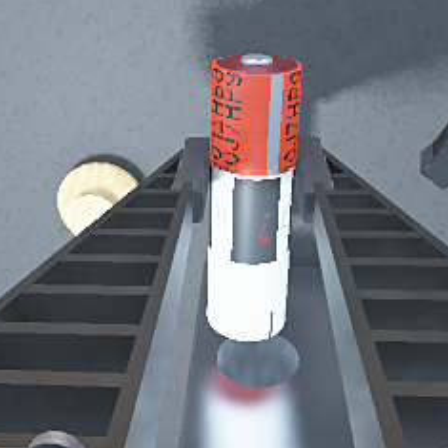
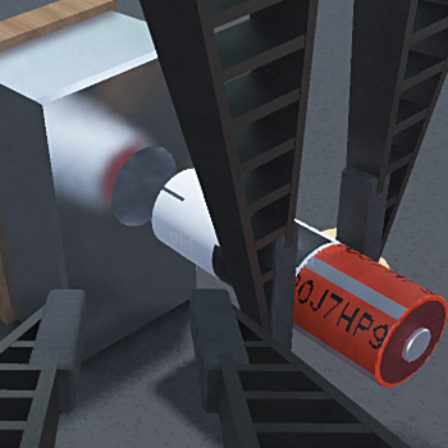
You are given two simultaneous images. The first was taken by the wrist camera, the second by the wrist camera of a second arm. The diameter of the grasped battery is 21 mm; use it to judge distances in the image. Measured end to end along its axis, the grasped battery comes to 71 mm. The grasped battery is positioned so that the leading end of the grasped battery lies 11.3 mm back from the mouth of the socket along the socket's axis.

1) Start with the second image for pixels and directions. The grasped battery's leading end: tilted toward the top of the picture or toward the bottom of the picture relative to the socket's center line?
Up

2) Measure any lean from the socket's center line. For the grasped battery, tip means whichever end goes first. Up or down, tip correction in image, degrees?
Down 2°

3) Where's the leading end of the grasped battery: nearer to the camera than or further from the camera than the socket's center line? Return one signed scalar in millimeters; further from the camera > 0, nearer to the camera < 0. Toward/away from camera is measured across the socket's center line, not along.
+4.1

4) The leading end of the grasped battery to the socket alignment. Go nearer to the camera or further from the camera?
Nearer

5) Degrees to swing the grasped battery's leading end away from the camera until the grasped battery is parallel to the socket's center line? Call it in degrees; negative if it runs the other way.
-2

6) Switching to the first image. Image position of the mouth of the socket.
[257, 357]

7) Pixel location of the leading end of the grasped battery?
[245, 316]

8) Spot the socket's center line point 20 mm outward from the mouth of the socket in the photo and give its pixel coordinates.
[257, 295]

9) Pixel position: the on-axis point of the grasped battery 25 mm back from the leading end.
[249, 234]

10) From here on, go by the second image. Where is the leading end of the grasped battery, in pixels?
[183, 206]

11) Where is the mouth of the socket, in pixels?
[144, 186]

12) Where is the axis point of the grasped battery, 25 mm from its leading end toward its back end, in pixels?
[252, 247]

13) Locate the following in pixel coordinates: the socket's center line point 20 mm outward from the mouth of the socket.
[197, 215]

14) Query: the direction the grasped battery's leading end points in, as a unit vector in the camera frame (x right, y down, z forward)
[-0.55, -0.45, 0.70]

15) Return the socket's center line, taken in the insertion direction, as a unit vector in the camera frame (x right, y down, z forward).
[-0.59, -0.43, 0.69]

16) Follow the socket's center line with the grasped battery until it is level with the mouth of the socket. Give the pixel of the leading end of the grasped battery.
[154, 191]

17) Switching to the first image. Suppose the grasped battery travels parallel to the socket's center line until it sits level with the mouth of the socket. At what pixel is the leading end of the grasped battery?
[246, 350]

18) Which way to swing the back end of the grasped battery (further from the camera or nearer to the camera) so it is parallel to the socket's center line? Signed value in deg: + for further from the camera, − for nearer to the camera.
0
